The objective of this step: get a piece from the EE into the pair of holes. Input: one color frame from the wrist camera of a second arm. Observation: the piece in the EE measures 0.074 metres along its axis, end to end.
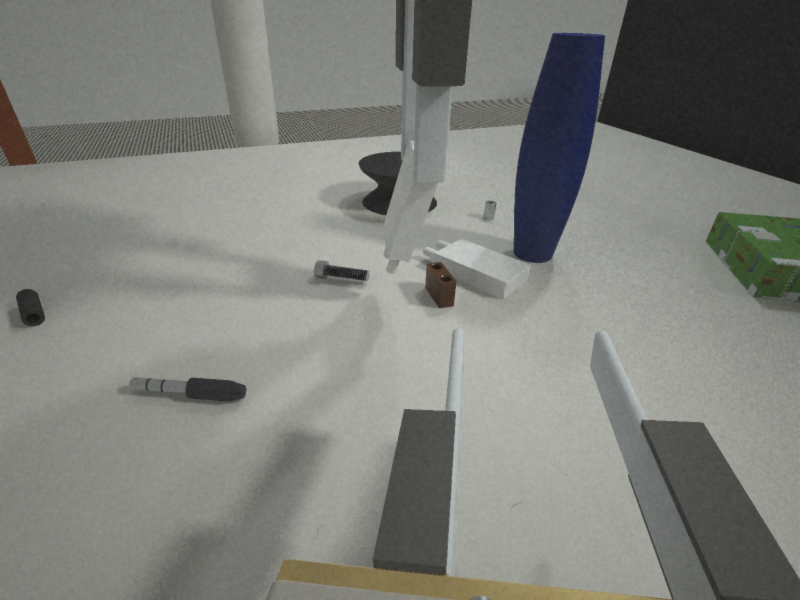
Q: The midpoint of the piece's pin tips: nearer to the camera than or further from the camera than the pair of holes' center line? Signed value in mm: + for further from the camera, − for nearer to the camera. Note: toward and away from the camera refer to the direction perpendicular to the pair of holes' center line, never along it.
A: 1.1
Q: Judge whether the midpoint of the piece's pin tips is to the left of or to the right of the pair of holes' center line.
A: Left
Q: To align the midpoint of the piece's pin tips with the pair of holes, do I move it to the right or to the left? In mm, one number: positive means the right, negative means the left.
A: 33.5
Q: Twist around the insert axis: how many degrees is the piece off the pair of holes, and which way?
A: 8°, clockwise
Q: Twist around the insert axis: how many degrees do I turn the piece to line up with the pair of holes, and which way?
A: 8°, counterclockwise
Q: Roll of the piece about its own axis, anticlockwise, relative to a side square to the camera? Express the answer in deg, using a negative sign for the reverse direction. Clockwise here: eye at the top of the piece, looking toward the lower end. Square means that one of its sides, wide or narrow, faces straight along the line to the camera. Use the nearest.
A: 18
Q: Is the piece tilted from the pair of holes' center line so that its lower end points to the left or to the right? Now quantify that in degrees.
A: Left, 15 degrees
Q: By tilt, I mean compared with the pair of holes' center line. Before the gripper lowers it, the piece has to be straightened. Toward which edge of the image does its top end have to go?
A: Left
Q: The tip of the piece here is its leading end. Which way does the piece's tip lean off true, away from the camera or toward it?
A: Away
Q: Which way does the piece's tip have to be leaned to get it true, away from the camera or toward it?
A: Toward
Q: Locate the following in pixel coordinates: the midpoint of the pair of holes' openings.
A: (441, 272)
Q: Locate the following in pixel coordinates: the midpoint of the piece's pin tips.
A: (389, 263)
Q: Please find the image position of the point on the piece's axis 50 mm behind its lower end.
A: (412, 194)
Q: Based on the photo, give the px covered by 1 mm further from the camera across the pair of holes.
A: 0.8
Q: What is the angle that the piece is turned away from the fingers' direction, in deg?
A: 16 degrees
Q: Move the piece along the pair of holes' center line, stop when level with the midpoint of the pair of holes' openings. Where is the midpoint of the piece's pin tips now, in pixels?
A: (389, 269)
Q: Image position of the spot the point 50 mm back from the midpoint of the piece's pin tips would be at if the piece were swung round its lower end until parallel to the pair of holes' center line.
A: (389, 187)
